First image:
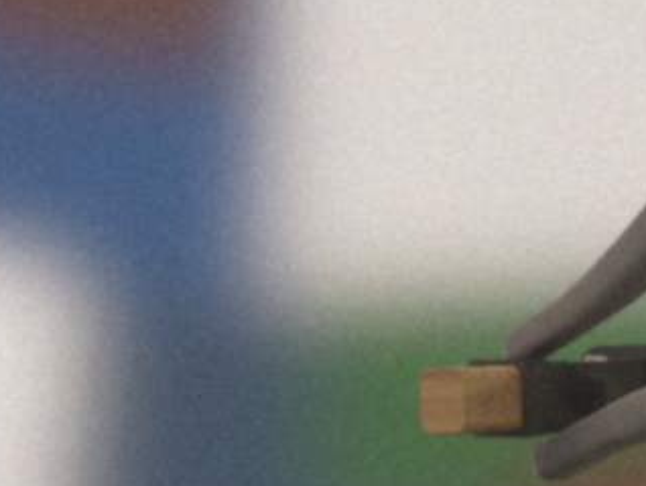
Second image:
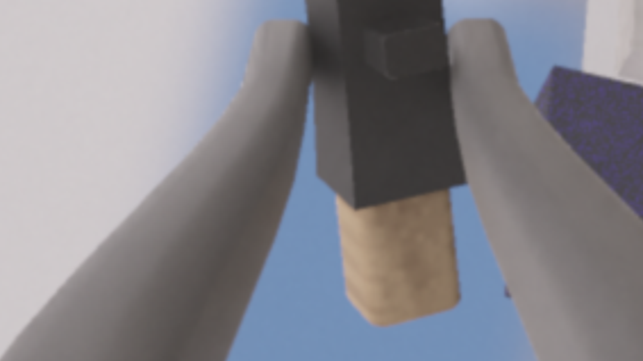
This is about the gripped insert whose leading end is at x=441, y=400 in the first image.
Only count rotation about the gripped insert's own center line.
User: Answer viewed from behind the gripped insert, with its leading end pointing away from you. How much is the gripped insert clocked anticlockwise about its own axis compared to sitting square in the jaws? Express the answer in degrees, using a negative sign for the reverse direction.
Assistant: 20
